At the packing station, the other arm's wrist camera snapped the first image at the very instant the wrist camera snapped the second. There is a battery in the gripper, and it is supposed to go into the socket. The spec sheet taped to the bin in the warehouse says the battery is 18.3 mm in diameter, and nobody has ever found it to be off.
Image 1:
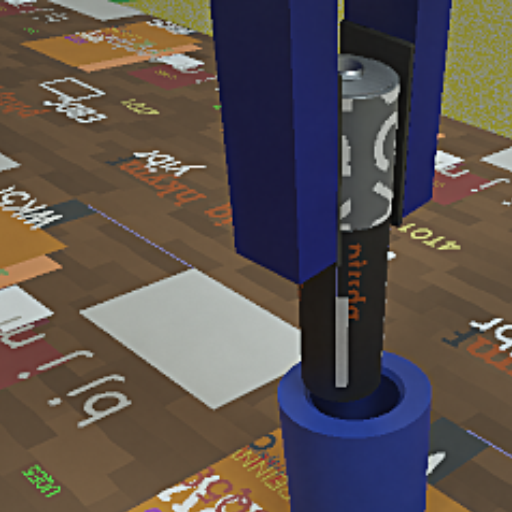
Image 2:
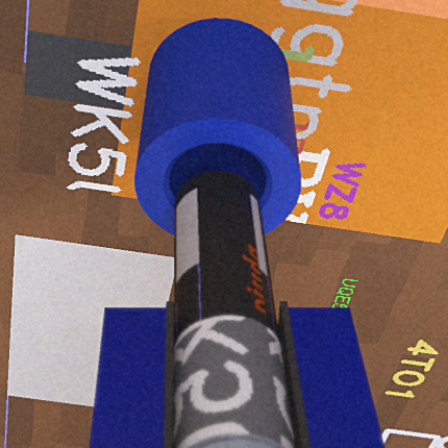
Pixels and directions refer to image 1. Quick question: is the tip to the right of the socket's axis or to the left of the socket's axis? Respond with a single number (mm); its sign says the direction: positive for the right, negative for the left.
-3

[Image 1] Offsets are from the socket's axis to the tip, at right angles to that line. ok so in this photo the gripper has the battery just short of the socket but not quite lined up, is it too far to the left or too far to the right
too far to the left
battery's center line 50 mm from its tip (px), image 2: (229, 393)

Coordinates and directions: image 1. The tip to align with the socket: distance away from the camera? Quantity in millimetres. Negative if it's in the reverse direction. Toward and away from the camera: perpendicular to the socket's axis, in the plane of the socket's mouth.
-2
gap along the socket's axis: 2 mm

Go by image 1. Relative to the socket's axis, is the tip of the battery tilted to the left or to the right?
left
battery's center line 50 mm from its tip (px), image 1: (343, 162)
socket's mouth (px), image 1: (355, 389)
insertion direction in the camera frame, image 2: [0.04, -0.59, 0.81]
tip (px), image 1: (341, 376)
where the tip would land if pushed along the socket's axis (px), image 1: (341, 383)

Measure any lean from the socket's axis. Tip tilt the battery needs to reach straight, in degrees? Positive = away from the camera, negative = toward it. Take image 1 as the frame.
-5°
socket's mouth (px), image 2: (217, 185)
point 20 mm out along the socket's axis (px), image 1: (352, 311)
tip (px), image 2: (217, 205)
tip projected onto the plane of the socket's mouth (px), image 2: (217, 199)
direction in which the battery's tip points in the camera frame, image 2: [0.00, -0.51, 0.86]
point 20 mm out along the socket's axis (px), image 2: (216, 253)
